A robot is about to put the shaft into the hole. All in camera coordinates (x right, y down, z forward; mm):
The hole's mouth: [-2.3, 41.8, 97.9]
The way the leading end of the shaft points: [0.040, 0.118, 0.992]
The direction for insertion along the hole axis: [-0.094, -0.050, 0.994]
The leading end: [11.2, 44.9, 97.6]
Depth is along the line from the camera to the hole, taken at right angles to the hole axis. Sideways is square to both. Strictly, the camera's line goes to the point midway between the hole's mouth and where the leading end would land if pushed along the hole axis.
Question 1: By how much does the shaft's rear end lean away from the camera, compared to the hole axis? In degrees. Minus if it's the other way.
-11

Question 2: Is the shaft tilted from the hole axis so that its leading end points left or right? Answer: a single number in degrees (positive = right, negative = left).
+5

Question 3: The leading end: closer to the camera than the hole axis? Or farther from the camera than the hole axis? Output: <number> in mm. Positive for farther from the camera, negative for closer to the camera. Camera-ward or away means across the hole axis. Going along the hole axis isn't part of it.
+7

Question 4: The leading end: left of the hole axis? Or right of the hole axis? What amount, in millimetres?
12 mm right
